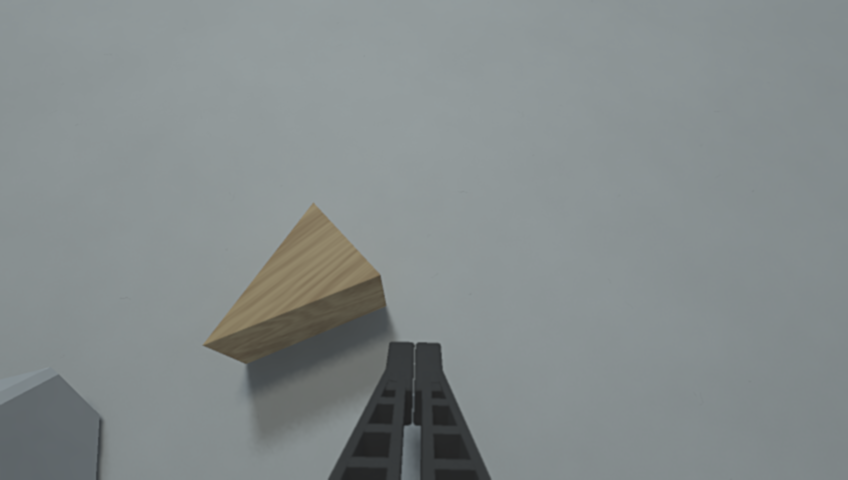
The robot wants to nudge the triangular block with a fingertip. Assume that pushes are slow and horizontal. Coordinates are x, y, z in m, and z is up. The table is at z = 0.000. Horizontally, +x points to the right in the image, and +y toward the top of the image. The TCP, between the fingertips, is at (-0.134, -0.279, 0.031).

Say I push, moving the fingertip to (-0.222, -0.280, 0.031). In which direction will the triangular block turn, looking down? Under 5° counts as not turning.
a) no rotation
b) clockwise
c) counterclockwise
a

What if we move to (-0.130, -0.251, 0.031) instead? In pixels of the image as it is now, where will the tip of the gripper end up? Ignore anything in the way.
(427, 287)

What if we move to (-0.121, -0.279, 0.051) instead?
(455, 347)

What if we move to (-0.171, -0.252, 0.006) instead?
(333, 306)

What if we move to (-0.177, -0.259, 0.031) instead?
(305, 306)
